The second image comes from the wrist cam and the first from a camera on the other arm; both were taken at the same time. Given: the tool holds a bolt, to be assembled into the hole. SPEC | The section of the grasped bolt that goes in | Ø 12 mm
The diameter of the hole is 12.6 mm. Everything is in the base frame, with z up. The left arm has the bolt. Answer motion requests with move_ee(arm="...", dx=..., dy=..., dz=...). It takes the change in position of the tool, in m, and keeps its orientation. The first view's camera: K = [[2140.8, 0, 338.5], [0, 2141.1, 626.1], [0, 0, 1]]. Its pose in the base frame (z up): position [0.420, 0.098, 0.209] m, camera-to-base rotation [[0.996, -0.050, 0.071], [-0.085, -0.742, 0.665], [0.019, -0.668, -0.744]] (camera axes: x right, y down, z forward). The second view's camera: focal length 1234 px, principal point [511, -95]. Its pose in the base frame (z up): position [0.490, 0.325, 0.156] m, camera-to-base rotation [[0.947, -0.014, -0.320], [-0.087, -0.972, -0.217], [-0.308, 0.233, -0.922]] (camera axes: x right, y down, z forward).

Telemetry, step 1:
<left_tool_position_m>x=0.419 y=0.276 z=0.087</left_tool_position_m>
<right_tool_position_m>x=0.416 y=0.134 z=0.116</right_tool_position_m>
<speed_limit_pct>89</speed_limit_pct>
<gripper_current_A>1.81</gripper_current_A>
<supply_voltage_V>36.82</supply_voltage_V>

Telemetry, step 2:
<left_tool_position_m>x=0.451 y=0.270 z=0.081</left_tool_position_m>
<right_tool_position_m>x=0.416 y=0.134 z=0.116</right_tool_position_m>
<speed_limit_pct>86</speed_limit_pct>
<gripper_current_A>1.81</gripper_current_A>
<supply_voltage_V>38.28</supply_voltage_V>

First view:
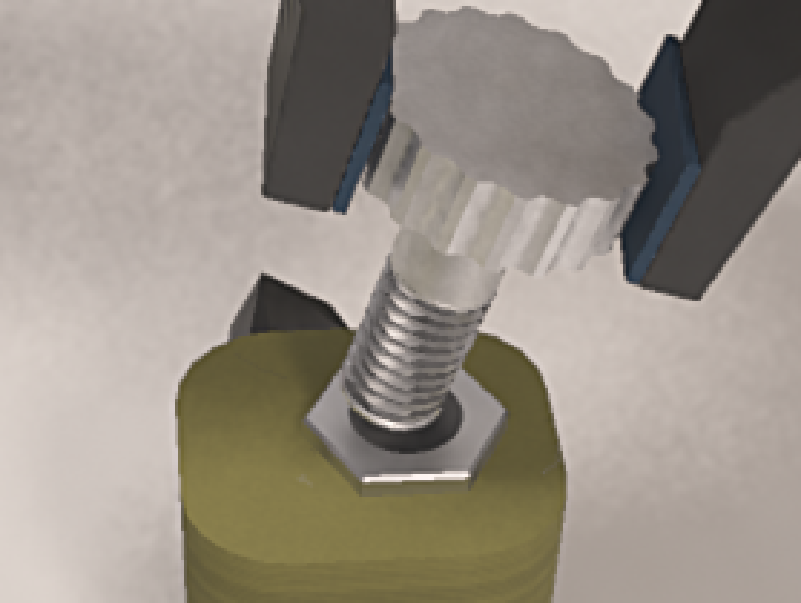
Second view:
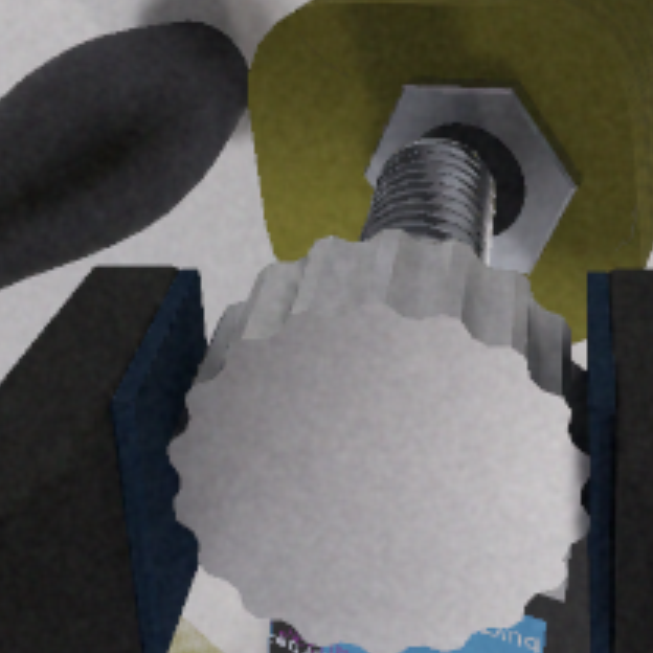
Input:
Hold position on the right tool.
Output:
move_ee(arm="right", dx=0.000, dy=0.000, dz=0.000)
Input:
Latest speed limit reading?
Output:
86%
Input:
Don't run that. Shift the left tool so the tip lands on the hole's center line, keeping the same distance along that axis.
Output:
move_ee(arm="left", dx=0.002, dy=0.000, dz=0.000)
